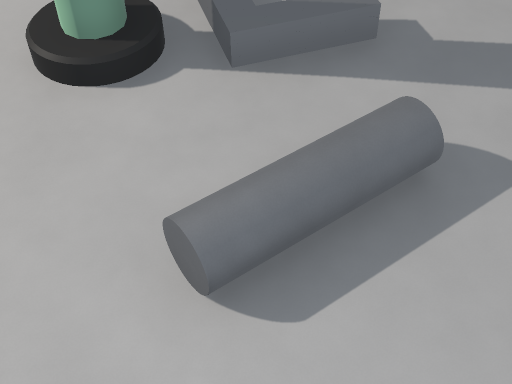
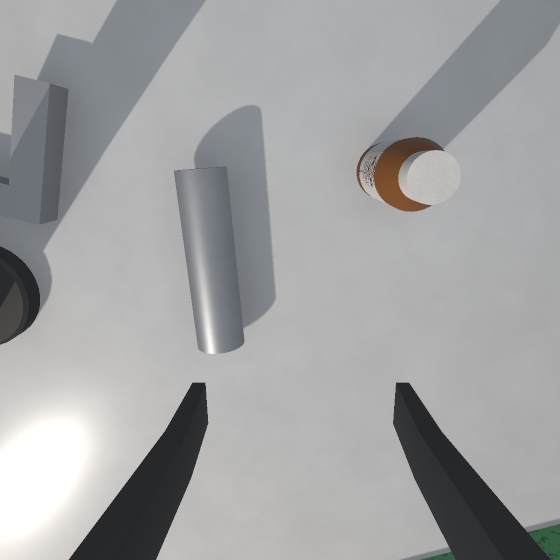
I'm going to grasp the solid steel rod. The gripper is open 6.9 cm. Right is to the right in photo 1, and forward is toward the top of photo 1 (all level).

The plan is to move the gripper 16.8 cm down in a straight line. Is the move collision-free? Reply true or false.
true
